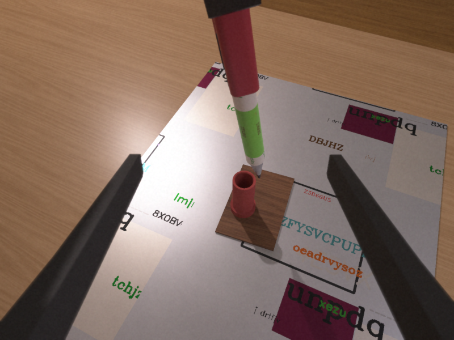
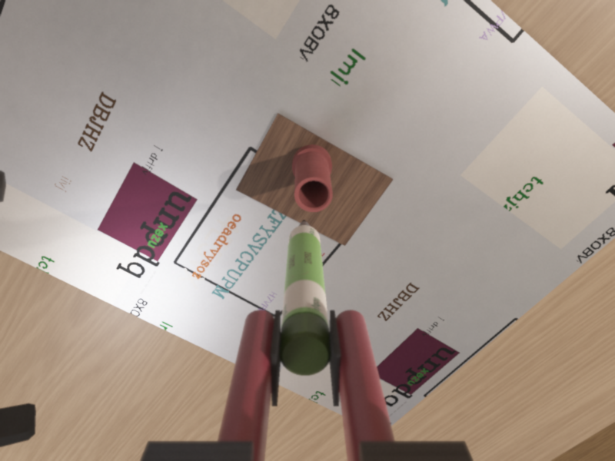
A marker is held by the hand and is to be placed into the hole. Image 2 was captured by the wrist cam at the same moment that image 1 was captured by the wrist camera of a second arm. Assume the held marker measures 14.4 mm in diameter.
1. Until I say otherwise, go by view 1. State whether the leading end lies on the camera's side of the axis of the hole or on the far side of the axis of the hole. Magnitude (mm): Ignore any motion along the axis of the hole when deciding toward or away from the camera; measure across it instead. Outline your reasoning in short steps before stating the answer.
View 1: leading end at (259, 177), hole at (244, 180)
View 2: leading end at (304, 221), hole at (313, 195)
Let g be the gap along the axis, d the offset away from view 1's camera, and s the offset to the right in view 1
s ≈ 12.3 mm
In view 1 it looks 2.5 mm out along the axis: 0.56 g + 0.83 d - 0.03 s = 2.5
In view 2 it looks -5.6 mm across the axis (right is positive): 0.94 d - 0.34 s = -5.6
Solving: g = 7.4 mm, d = -1.5 mm
So: camera's side, 1.5 mm
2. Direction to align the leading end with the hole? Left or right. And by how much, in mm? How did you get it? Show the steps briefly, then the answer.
Leading end at (259, 177), hole at (244, 180)
Gap along the axis ≈ 7.4 mm
Pushed straight in, it lands at (258, 182)
Its miss has a component of 14.6 px right
Scale that way ≈ 1.19 px/mm
Offset = 14.6 / 1.19 = 12.3 mm
So: left, 12.3 mm
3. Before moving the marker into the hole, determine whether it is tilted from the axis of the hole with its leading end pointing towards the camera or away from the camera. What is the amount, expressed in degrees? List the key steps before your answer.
Leading end at (259, 177)
50 mm back along its center line: (252, 139)
If it were straight, that would be at (263, 137)
The difference has a component of 2.6 px towards the camera
At about 1.08 px/mm, that's 2.6 / 1.08 = 2.4 mm
Its rear end leans asin(2.4 / 50) = 3° that way, so its leading end points away from the camera
So: away, 3 degrees
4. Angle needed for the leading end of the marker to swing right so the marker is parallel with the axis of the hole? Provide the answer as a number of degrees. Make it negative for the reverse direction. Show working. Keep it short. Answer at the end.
Leading end at (259, 177)
50 mm back along its center line: (252, 139)
If it were straight, that would be at (263, 137)
The difference has a component of 11.4 px left
At about 1.44 px/mm, that's 11.4 / 1.44 = 7.9 mm
Its rear end leans asin(7.9 / 50) = 9° that way, so its leading end points right
So: -9
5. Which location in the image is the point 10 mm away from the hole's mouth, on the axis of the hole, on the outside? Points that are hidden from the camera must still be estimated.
(244, 173)
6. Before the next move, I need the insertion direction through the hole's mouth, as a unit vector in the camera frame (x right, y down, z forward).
[0.02, 0.59, 0.81]
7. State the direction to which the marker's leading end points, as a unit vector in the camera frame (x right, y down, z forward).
[0.18, 0.55, 0.81]
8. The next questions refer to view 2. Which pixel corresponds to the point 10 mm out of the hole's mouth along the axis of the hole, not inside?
(313, 203)
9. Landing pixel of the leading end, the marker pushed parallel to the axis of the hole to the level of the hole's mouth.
(304, 214)
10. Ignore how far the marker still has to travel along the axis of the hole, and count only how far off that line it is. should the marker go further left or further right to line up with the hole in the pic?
further right
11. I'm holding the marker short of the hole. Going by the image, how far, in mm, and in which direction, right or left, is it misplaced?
5.3 mm, left
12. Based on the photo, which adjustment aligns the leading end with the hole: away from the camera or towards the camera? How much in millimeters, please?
towards, 11.2 mm
